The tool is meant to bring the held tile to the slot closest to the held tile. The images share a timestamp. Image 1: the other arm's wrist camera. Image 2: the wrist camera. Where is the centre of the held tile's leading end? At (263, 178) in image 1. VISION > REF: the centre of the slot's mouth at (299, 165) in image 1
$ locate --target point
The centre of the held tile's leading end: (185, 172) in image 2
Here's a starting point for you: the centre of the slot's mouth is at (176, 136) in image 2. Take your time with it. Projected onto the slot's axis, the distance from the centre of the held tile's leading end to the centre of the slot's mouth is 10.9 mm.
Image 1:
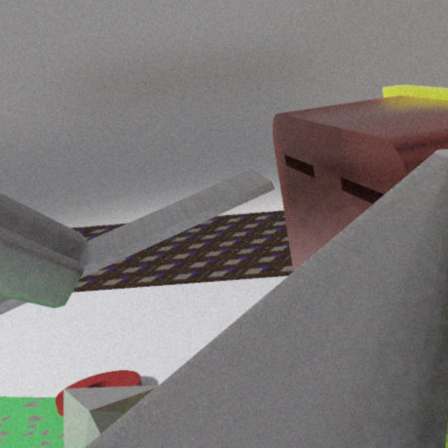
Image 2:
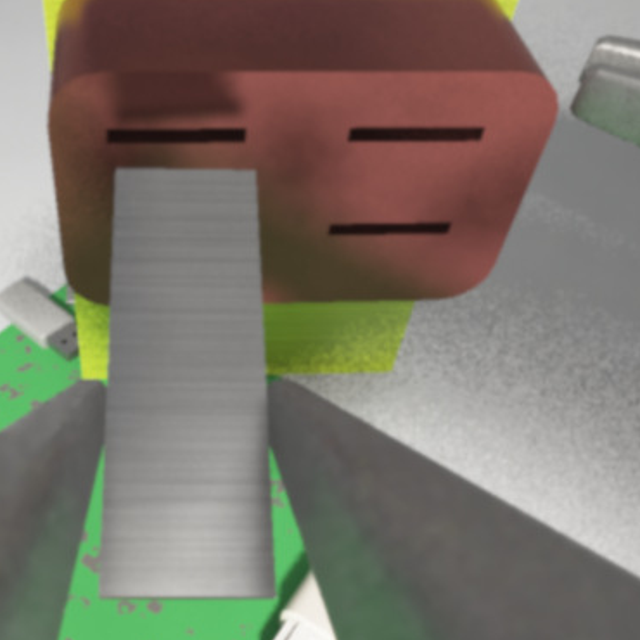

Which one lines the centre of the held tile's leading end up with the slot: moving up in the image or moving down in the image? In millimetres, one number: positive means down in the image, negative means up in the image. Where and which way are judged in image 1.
-1.6

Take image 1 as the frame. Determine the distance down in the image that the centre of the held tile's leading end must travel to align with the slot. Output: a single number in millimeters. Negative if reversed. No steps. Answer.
-1.6

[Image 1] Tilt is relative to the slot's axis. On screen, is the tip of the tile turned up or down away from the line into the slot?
up

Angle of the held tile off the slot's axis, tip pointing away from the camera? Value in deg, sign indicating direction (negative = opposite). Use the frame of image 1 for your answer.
-5

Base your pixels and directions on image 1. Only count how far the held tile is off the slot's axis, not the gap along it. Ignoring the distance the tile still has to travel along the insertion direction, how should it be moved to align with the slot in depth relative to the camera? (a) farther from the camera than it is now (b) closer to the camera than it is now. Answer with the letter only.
a

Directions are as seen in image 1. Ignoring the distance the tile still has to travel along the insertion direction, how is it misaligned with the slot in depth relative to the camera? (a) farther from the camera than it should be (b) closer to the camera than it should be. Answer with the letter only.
b

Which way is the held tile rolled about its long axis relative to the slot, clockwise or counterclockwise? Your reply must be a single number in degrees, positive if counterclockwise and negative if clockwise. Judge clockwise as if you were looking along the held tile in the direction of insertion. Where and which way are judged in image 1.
+1
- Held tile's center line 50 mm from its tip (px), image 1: (78, 260)
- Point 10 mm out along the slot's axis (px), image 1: (264, 172)
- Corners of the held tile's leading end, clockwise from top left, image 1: (252, 168), (271, 181), (275, 189), (255, 175)
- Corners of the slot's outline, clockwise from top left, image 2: (105, 128), (246, 128), (245, 142), (106, 143)
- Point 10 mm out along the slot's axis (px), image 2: (179, 164)
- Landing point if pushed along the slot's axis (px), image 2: (182, 141)
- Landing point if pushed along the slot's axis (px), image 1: (301, 171)

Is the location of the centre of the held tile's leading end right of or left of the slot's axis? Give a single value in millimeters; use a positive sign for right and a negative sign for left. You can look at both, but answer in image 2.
+1.2

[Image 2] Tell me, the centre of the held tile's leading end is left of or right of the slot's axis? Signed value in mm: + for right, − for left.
+1.2
